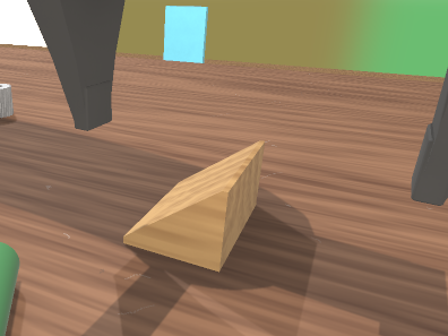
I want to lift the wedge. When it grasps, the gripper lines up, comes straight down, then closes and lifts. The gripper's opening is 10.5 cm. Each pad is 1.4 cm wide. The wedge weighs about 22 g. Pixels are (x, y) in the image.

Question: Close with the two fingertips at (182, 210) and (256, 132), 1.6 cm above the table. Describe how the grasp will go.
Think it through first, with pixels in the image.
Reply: Way in: a finger hits the wedge at (203, 196).
Answer: A finger hits the wedge on the way in.
